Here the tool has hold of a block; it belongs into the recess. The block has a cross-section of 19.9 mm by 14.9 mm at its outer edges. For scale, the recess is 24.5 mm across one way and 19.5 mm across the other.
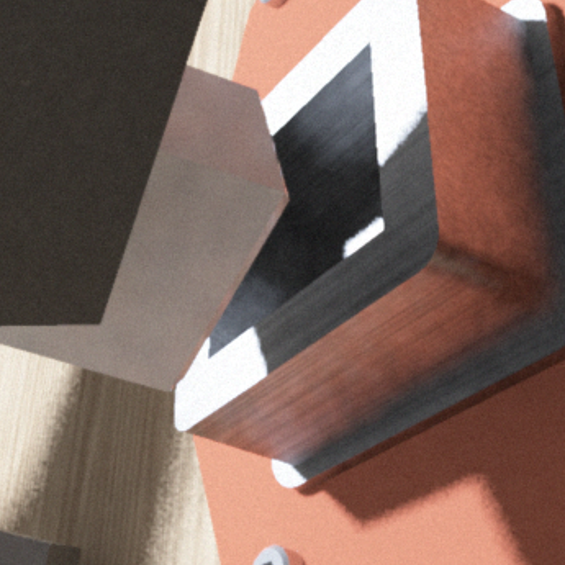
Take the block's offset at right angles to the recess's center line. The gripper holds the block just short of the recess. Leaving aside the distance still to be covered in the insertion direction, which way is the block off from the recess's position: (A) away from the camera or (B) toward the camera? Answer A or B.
B
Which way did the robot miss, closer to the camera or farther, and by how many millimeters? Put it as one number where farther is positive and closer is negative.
-7 mm
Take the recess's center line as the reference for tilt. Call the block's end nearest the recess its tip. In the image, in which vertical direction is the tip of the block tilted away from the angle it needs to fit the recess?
Up
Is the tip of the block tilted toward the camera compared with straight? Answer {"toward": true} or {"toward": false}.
{"toward": true}
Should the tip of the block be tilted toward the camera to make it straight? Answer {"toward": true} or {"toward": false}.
{"toward": false}
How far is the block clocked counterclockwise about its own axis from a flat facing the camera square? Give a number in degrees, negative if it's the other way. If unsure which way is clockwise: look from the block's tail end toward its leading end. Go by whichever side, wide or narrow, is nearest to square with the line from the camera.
-32
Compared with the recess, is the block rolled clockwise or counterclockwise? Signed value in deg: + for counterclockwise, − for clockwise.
20
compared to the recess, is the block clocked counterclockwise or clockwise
counterclockwise
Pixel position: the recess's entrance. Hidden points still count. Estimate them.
(286, 206)
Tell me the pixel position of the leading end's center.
(224, 243)
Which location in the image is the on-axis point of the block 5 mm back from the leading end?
(166, 224)
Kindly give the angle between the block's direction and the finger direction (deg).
71
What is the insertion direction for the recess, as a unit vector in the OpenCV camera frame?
[0.89, 0.33, 0.31]
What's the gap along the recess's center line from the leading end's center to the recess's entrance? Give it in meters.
0.007 m
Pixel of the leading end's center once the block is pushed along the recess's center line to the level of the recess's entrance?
(302, 273)
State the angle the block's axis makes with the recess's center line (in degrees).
7
